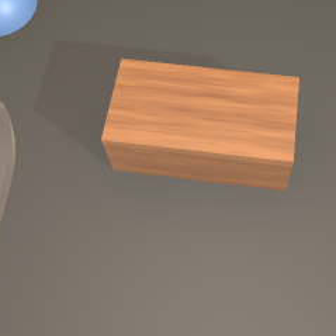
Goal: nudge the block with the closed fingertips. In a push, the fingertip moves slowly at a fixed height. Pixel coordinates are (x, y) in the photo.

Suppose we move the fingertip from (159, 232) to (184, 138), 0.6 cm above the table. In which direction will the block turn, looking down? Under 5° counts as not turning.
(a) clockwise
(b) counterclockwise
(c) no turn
a
